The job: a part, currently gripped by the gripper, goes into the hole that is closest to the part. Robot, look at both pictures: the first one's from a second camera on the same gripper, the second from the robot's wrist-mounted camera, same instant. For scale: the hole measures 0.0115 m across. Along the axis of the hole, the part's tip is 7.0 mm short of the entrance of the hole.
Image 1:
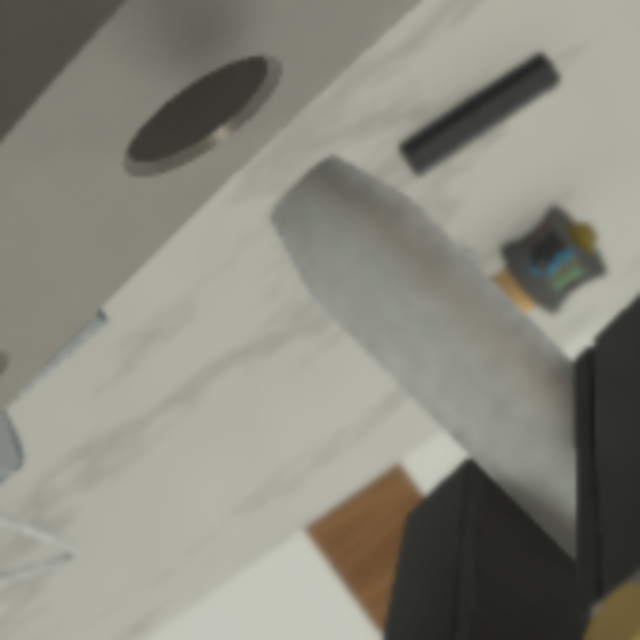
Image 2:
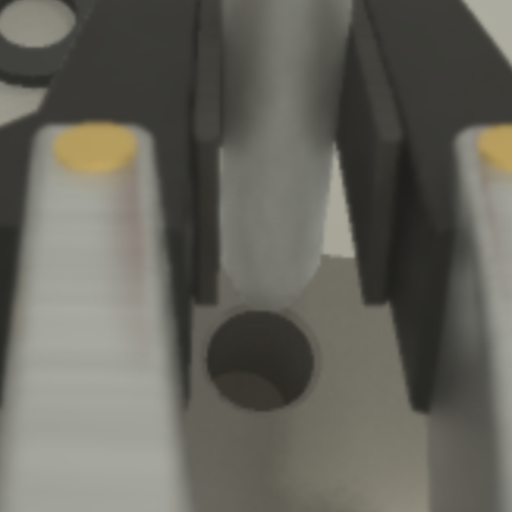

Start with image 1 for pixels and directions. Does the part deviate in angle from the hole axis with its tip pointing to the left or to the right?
Left
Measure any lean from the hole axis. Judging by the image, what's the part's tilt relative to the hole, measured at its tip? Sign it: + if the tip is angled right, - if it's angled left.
-9°
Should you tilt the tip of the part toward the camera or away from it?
away
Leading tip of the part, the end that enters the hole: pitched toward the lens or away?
Toward the lens
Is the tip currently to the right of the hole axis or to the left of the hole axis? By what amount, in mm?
Right, 2.9 mm
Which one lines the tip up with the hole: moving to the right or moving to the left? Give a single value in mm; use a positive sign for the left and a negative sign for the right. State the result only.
+2.9
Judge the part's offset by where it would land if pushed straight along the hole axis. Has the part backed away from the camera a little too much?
Yes
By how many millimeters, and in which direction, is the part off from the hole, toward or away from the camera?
4.5 mm away from the camera
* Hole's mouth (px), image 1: (203, 117)
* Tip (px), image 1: (302, 187)
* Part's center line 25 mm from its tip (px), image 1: (552, 439)
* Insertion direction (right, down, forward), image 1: [-0.59, -0.81, 0.02]
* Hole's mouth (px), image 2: (261, 357)
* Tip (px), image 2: (268, 284)
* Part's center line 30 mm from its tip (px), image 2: (281, 80)
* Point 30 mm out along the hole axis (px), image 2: (307, 229)
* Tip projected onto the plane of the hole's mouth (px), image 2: (260, 310)
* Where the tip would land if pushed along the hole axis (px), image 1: (249, 111)
